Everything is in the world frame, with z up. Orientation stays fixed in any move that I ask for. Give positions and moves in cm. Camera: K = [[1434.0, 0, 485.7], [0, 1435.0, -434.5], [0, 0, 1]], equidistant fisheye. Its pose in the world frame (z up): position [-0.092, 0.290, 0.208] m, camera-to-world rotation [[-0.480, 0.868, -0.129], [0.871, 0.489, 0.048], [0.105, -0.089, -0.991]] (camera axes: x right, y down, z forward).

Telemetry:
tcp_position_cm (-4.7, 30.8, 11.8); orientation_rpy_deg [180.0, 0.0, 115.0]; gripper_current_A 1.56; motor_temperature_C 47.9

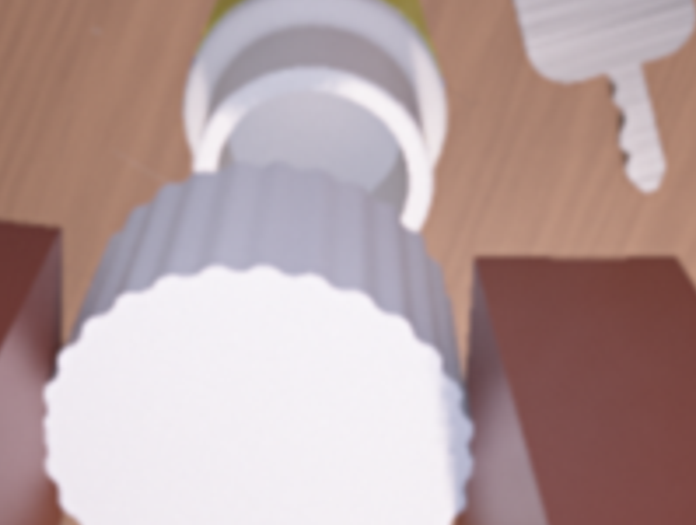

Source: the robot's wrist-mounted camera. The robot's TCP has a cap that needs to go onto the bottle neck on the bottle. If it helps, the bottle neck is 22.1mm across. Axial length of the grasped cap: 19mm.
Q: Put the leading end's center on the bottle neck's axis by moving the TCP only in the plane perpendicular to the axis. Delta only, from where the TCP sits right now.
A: (-0.4, 0.1, 0.0)

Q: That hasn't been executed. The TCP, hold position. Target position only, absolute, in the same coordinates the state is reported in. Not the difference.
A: (-4.7, 30.8, 11.8)
